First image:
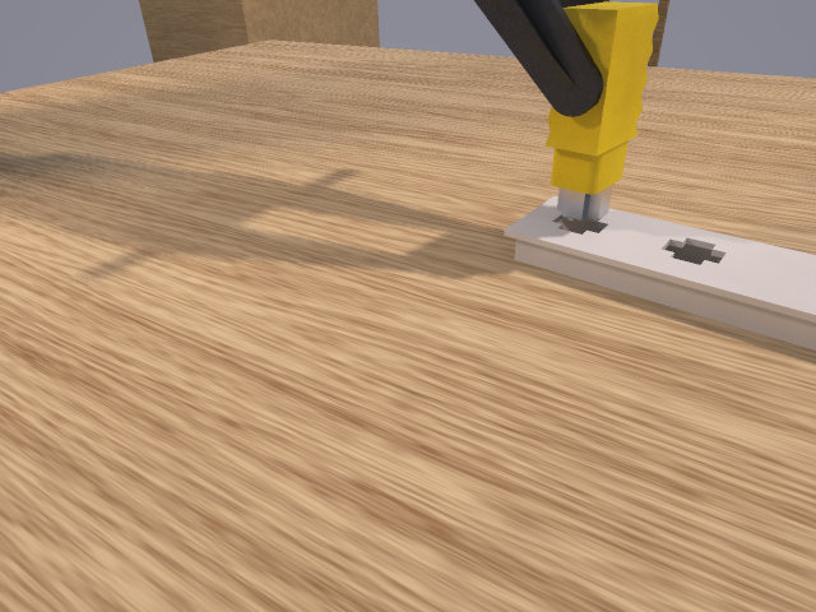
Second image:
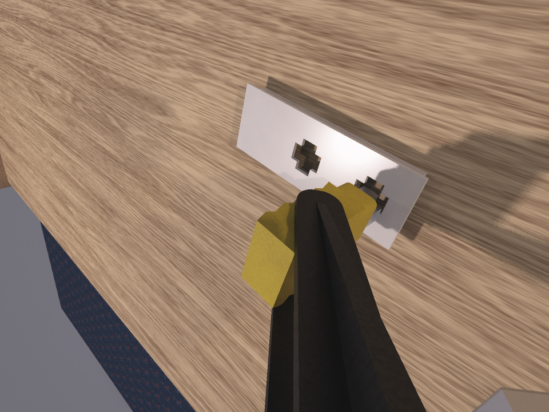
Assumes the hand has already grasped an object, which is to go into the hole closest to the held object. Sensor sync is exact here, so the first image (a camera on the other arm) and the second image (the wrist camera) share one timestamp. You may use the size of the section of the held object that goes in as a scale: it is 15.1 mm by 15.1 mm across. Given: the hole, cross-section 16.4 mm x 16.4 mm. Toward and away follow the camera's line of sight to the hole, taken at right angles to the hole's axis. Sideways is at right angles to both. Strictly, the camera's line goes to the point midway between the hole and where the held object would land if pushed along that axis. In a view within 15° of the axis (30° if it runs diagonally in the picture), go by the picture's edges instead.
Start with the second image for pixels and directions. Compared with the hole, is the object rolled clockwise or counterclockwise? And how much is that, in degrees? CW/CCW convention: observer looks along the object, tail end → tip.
clockwise, 3°

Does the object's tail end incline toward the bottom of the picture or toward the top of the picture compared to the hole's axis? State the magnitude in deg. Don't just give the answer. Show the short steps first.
Tip at [364, 203]
50 mm back along its center line: [289, 250]
If it were straight, that would be at [290, 247]
The difference has a component of 2.5 px toward the bottom of the picture
At about 3.0 px/mm, that's 2.5 / 3.0 = 0.8 mm
Its tail end leans asin(0.8 / 50) = 1° that way, so its tip points toward the top of the picture
So: down, 1°

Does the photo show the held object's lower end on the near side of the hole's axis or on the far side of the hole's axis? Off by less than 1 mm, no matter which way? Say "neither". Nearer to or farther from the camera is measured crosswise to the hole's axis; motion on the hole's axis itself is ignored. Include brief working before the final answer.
The second image: tip at [364, 203], hole at [368, 196]
The first image: tip at [582, 212], hole at [580, 222]
Let g be the gap along the axis, d the offset away from the second image's camera, and s the offset downward in the second image
s ≈ 1.9 mm
In the second image it looks 2.9 mm out along the axis: 0.55 g + 0.83 d - 0.01 s = 2.9
In the first image it looks 3.5 mm out along the axis: 0.92 g + 0.24 d + 0.31 s = 3.5
Solving: g = 2.7 mm, d = 1.7 mm
So: far side

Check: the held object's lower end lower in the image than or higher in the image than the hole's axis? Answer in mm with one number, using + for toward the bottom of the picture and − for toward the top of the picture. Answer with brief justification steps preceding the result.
Tip at [364, 203], hole at [368, 196]
Gap along the axis ≈ 2.8 mm
Pushed straight in, it lands at [368, 201]
Its miss has a component of 4.4 px toward the bottom of the picture
Scale that way ≈ 2.32 px/mm
Offset = 4.4 / 2.32 = 1.9 mm
So: +1.9
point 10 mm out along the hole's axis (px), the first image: [584, 194]
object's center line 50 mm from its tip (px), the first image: [604, 51]
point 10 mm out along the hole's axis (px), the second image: [356, 203]
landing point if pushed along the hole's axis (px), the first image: [581, 219]
